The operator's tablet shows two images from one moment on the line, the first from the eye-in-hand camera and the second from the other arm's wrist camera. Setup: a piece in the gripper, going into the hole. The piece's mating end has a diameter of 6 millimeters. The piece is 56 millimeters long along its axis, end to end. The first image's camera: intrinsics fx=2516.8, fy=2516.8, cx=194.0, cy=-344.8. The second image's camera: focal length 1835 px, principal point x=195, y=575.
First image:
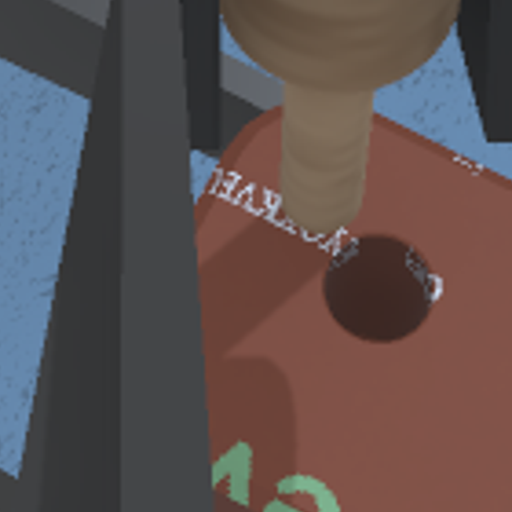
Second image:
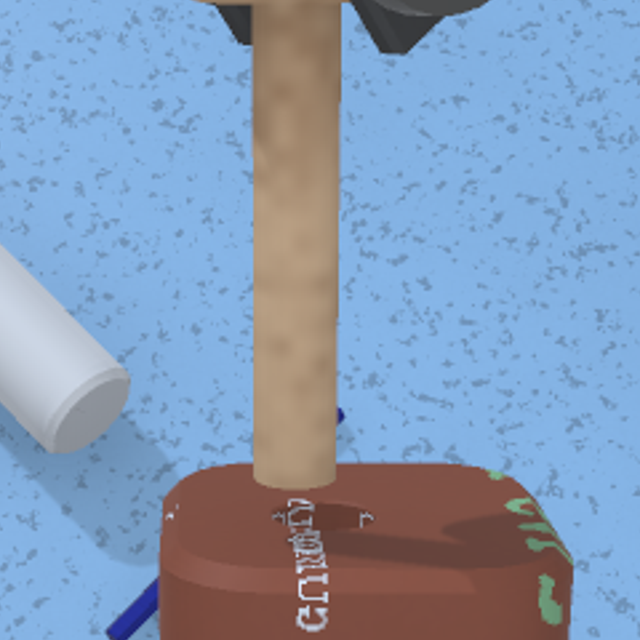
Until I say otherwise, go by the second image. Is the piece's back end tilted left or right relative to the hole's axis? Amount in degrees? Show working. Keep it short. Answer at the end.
Tip at x=294, y=476
30 mm back along its center line: x=296, y=51
If it were straight, that would be at x=302, y=50
The difference has a component of 5.6 px left
At about 14.8 px/mm, that's 5.6 / 14.8 = 0.4 mm
Its back end leans asin(0.4 / 30) = 1° that way, so its tip points right
Answer: left, 1°

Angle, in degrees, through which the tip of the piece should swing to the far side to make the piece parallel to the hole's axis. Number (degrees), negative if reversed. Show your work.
If it were straight, the piece would be seen about 75° from end-on
It's seen about 73° from end-on
Its back end leans 75 - 73 = 2° to the near side, so its tip points to the far side
Answer: -2

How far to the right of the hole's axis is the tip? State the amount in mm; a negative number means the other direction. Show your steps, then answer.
Tip at x=294, y=476, hole at x=324, y=514
Gap along the axis ≈ 4.7 mm
Pushed straight in, it lands at x=293, y=538
Its miss has a component of 29.9 px left
Scale that way ≈ 13.27 px/mm
Offset = 29.9 / 13.27 = 2.3 mm
Answer: -2.3

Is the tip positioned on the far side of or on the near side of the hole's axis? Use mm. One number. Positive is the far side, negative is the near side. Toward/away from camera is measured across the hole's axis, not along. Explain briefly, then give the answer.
The second image: tip at x=294, y=476, hole at x=324, y=514
The first image: tip at x=321, y=193, hole at x=378, y=287
Let g be the gap along the axis, d the offset away from the second image's camera, and s the offset to the right in the second image
s ≈ -2.3 mm
In the second image it looks 2.7 mm out along the axis: 0.96 g + 0.28 d = 2.7
In the first image it looks -5.5 mm across the axis (right is positive): 0.96 d - 0.29 s = -5.5
Solving: g = 4.7 mm, d = -6.4 mm
Answer: -6.4
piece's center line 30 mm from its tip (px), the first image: x=335, y=7
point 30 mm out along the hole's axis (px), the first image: x=414, y=130
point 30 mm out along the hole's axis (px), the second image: x=333, y=114
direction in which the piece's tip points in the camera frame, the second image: [0.01, 0.94, 0.35]
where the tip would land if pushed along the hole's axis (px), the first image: x=317, y=216

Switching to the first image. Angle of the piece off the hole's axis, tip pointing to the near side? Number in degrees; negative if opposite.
1
